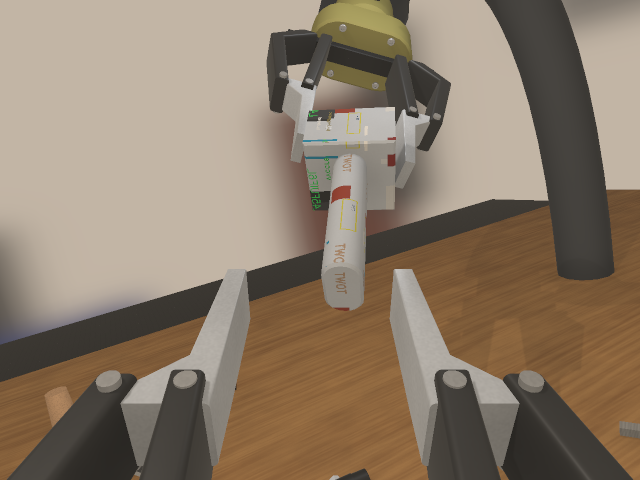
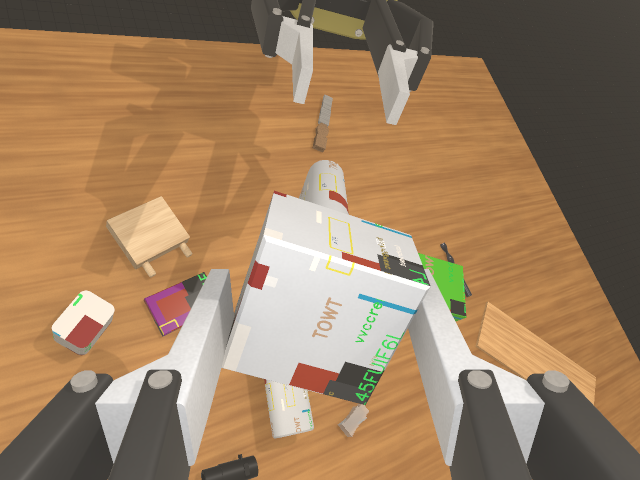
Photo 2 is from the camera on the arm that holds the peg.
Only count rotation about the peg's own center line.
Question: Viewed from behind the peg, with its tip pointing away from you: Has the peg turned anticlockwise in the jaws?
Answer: no

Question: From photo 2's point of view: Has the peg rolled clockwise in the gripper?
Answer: yes

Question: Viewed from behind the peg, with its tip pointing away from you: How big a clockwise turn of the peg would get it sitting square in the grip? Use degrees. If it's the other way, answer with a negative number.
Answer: -19

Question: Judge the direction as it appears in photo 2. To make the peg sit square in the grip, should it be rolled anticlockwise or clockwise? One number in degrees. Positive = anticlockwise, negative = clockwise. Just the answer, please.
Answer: 19
